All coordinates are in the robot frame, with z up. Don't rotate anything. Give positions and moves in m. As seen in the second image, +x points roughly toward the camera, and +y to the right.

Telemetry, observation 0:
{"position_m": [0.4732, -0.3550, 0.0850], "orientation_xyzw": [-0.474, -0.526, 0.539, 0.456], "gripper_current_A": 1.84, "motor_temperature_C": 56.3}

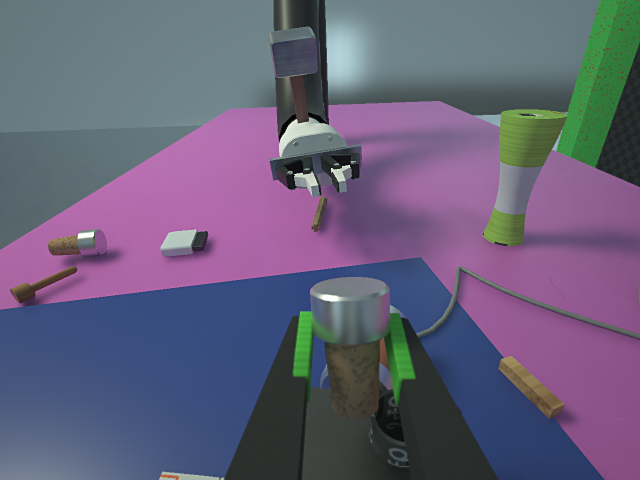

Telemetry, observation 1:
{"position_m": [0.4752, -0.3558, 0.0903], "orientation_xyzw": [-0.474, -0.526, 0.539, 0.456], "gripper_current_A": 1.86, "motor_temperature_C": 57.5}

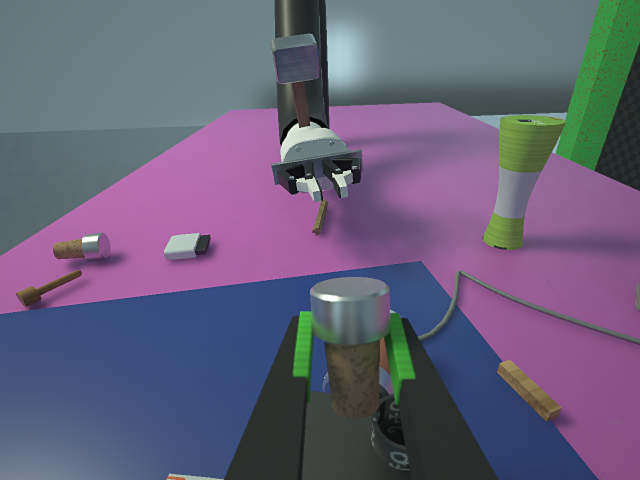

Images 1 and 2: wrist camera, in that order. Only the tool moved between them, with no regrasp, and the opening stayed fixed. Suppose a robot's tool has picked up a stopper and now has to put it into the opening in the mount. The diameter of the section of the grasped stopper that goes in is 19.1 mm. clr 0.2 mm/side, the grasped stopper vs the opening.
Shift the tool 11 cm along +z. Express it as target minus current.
[0.0000, 0.0000, 0.1100]

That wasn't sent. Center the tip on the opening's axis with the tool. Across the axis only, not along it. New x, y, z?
[0.4718, -0.3383, 0.0903]
